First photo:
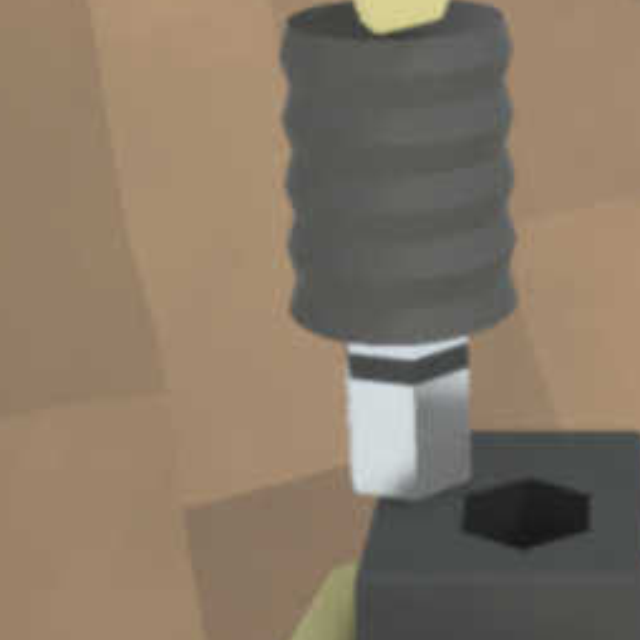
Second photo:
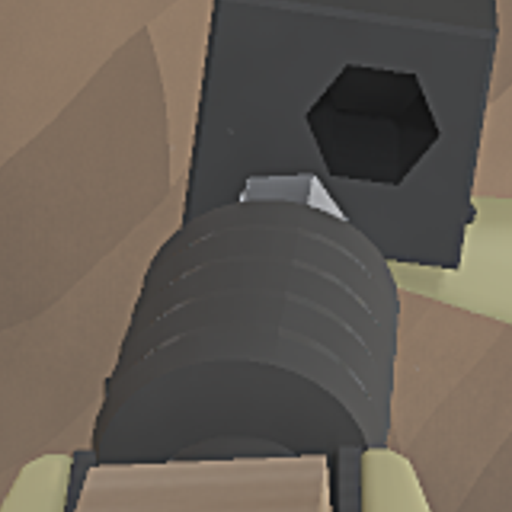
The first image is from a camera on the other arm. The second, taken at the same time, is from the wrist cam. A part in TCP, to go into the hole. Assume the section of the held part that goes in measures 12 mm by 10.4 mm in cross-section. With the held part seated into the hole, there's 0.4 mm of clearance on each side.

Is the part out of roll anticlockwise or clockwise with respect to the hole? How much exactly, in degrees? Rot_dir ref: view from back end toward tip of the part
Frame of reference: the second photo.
anticlockwise, 13°
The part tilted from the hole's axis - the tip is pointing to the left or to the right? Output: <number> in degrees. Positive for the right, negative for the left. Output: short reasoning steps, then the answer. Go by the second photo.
Tip at (286, 225)
30 mm back along its center line: (252, 390)
If it were straight, that would be at (265, 388)
The difference has a component of 12.8 px to the left
At about 12.43 px/mm, that's 12.8 / 12.43 = 1.0 mm
Its back end leans asin(1.0 / 30) = 2° that way, so its tip points to the right
Final answer: 2
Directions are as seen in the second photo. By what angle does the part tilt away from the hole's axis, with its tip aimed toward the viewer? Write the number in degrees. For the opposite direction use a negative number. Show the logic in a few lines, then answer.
If it were straight, the part would be seen about 25° from end-on
It's seen about 26° from end-on
Its back end leans 26 - 25 = 1° away from the viewer, so its tip points toward the viewer
Final answer: 1
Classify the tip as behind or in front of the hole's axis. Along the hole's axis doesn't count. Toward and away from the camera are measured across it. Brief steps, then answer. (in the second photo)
The second photo: tip at (286, 225), hole at (372, 125)
The first photo: tip at (409, 473), hole at (526, 512)
Let g be the gap along the axis, d the offset away from the second photo's camera, and s the offset to the right in the second photo
s ≈ -7.1 mm
In the second photo it looks 9.5 mm out along the axis: 0.38 g + 0.92 d + 0.04 s = 9.5
In the first photo it looks 3.7 mm out along the axis: 0.88 g - 0.48 s = 3.7
Solving: g = 0.3 mm, d = 10.5 mm
Final answer: behind
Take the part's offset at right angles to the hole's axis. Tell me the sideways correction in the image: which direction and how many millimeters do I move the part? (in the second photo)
Right, 7.1 mm
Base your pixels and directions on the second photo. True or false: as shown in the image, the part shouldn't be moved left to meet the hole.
True
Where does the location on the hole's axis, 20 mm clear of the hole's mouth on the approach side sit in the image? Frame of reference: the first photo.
(523, 296)
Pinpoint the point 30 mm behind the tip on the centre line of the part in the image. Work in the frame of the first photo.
(399, 153)
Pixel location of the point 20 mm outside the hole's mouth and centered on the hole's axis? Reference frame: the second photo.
(368, 218)
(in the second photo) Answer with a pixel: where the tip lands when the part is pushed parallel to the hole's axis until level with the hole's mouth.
(287, 223)
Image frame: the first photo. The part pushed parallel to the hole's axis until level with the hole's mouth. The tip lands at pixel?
(409, 476)
